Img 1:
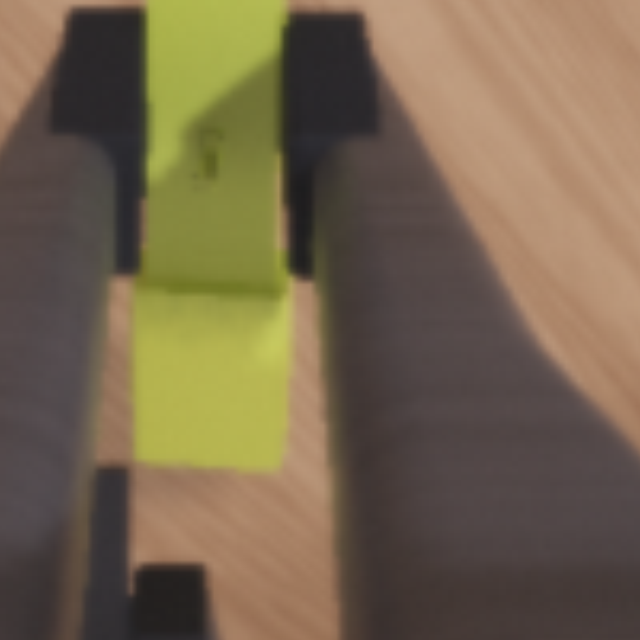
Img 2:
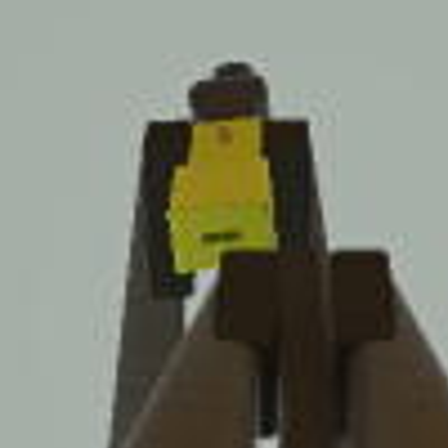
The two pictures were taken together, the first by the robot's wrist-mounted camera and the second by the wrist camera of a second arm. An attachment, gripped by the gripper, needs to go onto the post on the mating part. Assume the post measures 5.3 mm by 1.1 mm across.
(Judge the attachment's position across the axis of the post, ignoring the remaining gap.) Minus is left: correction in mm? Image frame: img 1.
-10 mm
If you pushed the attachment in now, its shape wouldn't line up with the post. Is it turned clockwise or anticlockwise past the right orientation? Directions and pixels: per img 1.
It's turned clockwise past it.
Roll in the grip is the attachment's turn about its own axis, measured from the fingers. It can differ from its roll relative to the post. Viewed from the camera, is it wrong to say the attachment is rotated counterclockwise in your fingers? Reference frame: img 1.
Yes
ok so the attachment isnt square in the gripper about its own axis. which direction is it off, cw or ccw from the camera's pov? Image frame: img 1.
cw
